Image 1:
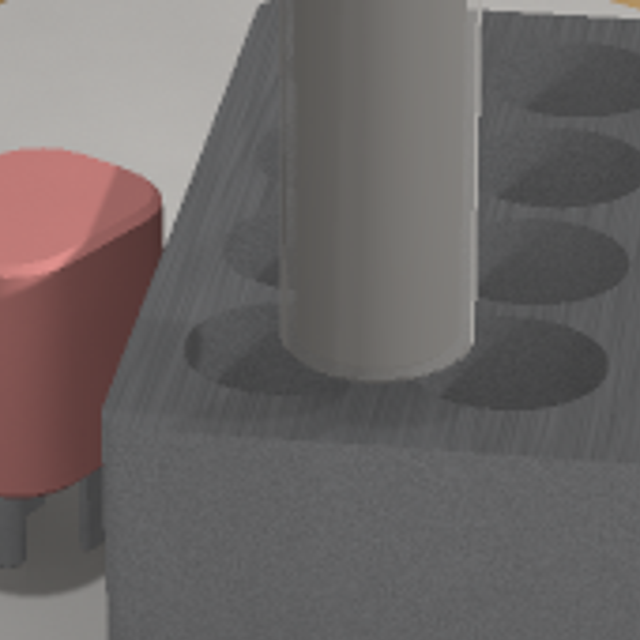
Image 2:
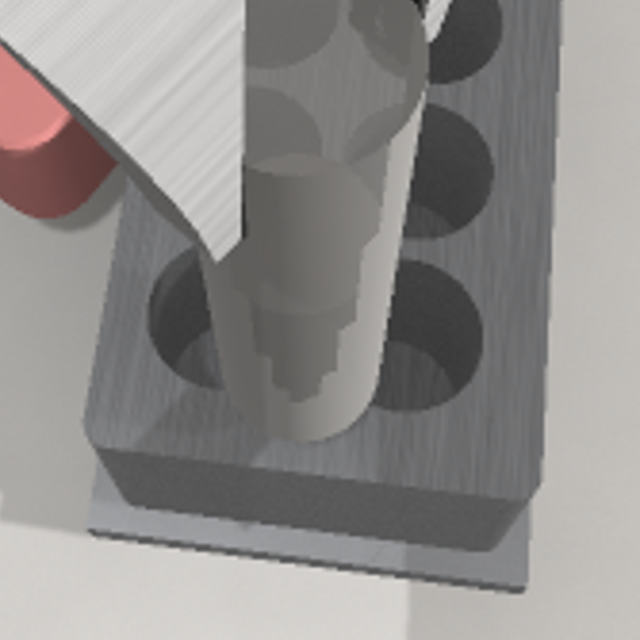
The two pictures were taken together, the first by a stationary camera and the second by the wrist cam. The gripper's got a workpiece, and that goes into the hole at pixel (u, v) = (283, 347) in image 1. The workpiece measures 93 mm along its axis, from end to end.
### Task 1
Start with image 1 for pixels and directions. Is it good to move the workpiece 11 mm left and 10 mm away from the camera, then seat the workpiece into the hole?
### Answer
Yes. It's already straight, so go ahead.
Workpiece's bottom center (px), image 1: (377, 342)
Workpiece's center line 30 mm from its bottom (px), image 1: (379, 99)
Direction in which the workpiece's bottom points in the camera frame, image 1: [0.00, 0.83, 0.56]
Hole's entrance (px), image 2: (225, 313)
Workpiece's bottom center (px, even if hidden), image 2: (300, 365)
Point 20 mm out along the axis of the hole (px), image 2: (217, 267)
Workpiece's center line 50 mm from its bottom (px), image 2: (298, 238)
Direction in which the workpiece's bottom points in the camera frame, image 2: [0.05, 0.44, 0.90]
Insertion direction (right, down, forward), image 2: [0.05, 0.44, 0.90]
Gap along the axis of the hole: 6 mm
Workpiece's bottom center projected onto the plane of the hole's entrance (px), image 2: (300, 376)
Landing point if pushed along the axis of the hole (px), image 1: (377, 387)

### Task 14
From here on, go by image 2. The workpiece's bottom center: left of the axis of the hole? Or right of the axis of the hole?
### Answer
Right
